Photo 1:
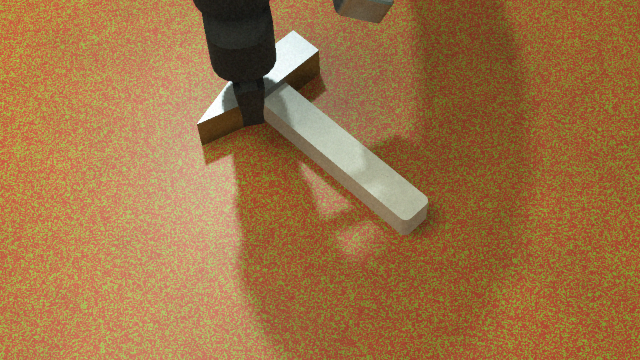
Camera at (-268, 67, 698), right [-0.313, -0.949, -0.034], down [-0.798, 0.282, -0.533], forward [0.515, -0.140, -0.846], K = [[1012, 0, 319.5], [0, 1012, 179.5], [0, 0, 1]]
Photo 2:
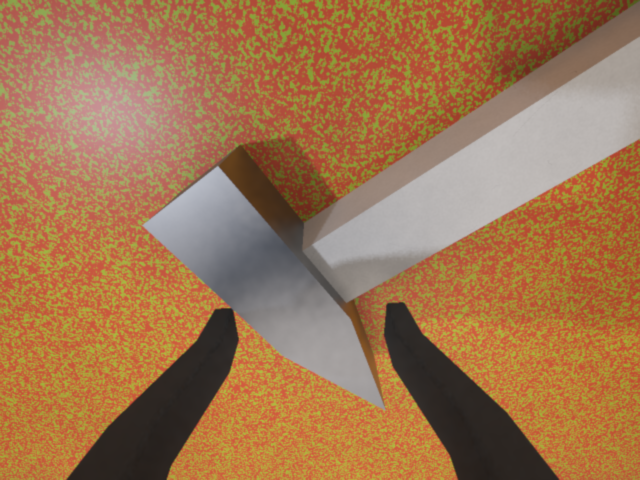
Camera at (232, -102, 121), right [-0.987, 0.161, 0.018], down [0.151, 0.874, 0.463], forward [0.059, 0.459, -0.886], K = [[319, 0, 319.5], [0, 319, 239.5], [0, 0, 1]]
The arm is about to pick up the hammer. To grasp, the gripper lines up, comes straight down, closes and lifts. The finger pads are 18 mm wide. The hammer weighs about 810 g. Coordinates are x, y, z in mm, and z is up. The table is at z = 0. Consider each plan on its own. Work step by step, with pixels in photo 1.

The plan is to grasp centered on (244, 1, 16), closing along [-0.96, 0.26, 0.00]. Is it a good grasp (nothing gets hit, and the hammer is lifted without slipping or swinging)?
Open fingertips: (231, 76) and (231, 133)
Their height above the table: 16 mm
Way in: clear.
The fingers overlap it by 15 mm from their tips.
Width at the pads: 42 mm
Once gripped, the pads press on it about 15° from head-on.
Weight: about 810 g
Center of mass: (271, 90), 36 mm horizontally from the middle of where it's gripped
That's more twist than the pads can resist.
Answer: No

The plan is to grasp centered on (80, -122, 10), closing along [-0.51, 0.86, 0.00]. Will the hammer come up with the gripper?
Open fingertips: (416, 251) and (463, 200)
Their height above the table: 10 mm
Way in: clear.
Between the pads: nothing. They close 7 mm to the side of it.
Answer: No
